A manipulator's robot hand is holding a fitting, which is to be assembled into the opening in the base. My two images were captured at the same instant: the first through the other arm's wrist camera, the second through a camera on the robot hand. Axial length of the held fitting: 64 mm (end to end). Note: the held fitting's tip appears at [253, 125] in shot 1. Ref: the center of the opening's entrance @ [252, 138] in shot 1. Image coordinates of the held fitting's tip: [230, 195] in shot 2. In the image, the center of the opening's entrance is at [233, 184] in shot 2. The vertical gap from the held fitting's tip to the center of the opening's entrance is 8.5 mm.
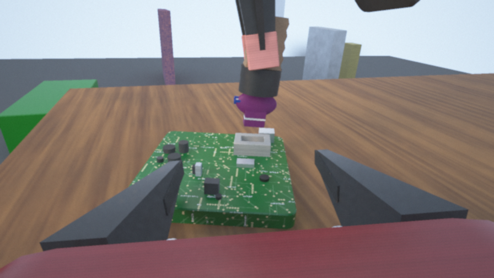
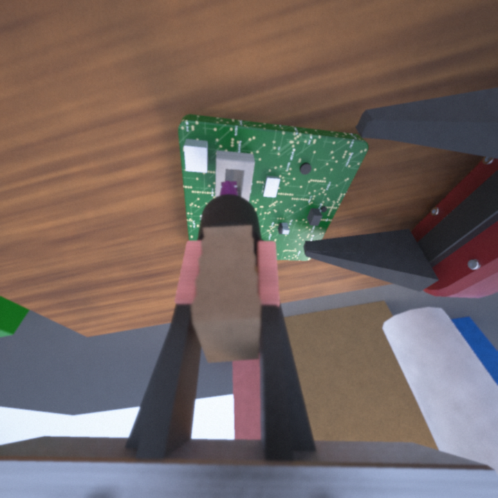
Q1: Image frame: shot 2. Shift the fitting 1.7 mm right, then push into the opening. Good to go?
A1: No. Swing the fitting's rear end 5 deg farther from the camera, pivoting on its tip. Twist it 8 deg clockwise, as seen from its rear end. Then make that move, and guide it straight in.
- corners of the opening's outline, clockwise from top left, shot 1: [241, 135], [263, 136], [264, 141], [240, 140]
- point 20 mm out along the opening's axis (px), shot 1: [254, 109]
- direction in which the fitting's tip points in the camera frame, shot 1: [-0.12, 0.90, 0.41]
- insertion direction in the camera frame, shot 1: [-0.04, 0.90, 0.43]
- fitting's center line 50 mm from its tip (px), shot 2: [230, 289]
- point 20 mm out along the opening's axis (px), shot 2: [235, 211]
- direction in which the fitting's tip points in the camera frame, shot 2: [-0.06, -0.67, 0.74]
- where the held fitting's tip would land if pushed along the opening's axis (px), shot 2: [229, 184]
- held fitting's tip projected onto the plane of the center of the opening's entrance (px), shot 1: [252, 137]
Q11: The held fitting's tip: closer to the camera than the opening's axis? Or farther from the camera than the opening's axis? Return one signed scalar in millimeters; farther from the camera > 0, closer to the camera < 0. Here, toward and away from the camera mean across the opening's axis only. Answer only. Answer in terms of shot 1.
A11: 1.8
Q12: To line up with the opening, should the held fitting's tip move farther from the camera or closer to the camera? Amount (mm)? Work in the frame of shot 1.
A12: closer, 1.8 mm
